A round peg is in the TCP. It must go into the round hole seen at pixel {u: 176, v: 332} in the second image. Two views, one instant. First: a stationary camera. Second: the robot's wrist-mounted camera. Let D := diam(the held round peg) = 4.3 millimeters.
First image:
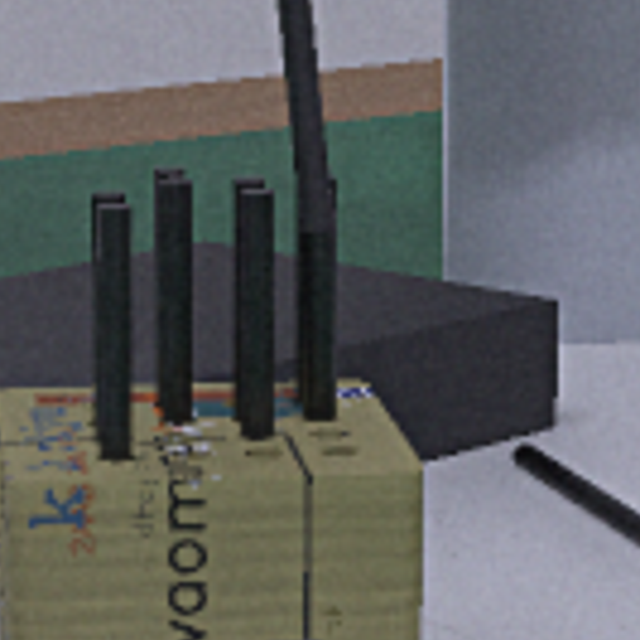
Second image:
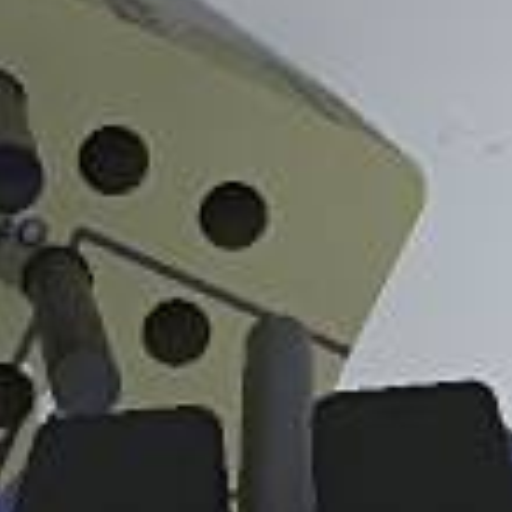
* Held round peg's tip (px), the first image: (318, 230)
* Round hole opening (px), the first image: (265, 453)
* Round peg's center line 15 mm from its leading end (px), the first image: (305, 111)
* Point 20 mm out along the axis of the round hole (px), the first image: (265, 299)
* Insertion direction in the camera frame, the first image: [0.00, 0.97, 0.25]
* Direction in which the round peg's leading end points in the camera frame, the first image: [0.11, 0.98, 0.15]
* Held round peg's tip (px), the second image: (278, 346)
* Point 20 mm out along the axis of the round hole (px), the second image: (206, 398)
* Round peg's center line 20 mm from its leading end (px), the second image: (278, 442)
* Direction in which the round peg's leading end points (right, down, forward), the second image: [-0.08, -0.28, 0.96]
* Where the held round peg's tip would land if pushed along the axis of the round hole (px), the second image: (225, 258)
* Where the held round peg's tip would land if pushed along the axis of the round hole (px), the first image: (316, 453)

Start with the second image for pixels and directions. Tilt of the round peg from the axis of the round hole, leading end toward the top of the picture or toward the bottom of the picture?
Up

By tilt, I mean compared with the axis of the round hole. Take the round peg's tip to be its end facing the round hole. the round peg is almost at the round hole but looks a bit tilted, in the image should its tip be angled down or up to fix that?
its tip should be angled down.

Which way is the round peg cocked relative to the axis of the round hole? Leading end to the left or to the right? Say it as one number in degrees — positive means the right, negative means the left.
7.8

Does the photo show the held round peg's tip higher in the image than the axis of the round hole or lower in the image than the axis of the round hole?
Higher
